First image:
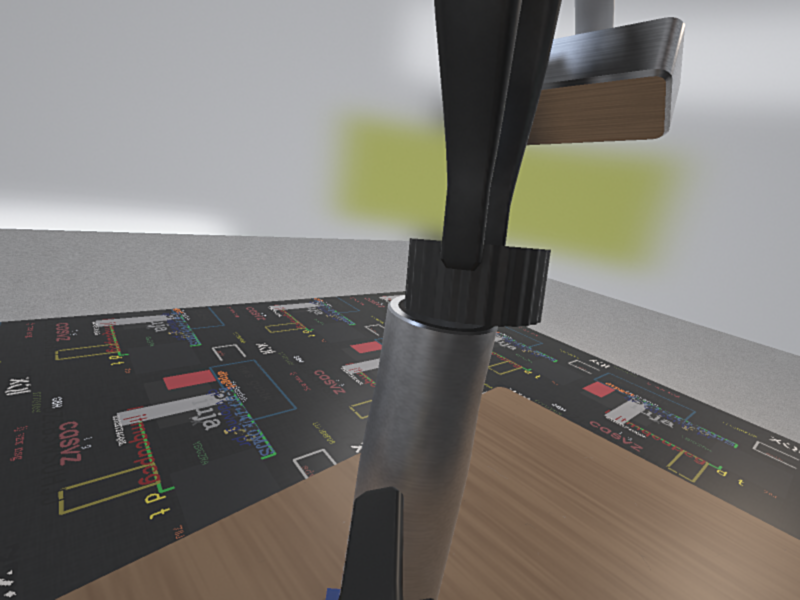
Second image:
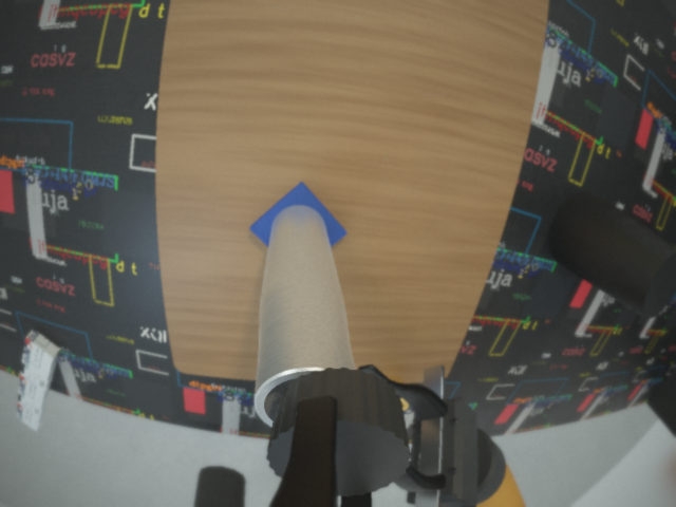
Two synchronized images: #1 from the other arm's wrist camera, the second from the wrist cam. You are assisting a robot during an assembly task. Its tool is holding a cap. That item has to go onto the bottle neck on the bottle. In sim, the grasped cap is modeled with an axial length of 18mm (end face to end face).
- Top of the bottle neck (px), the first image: (442, 311)
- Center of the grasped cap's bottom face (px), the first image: (470, 311)
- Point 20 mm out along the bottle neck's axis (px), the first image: (456, 242)
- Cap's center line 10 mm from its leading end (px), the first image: (474, 274)
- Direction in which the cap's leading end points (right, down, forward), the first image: [-0.08, 0.98, 0.15]
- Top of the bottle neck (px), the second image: (308, 406)
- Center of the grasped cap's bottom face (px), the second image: (339, 413)
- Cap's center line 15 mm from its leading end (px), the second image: (338, 454)
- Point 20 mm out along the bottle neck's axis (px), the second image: (313, 464)
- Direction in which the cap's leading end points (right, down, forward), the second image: [0.02, -0.36, 0.93]
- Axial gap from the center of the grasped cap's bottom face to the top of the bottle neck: 3 mm
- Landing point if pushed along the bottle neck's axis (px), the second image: (338, 406)
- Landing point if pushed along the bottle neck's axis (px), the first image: (468, 321)
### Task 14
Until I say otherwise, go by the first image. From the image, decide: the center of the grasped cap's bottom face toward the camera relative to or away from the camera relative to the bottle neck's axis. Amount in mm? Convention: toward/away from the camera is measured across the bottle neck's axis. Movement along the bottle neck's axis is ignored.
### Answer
Toward, 4 mm
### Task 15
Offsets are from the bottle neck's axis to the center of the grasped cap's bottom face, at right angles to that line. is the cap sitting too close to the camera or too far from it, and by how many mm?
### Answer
too close to the camera, 4 mm
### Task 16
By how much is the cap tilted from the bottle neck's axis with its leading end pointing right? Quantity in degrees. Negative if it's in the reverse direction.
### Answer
5.4
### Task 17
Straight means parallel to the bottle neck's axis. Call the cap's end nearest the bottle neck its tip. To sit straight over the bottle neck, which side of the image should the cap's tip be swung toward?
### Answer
Left
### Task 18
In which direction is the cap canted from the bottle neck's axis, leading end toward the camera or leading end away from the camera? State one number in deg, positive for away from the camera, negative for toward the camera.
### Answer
-7.0
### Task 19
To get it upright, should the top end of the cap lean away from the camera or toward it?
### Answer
toward
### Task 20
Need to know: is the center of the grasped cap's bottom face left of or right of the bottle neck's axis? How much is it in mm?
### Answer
Right, 8 mm
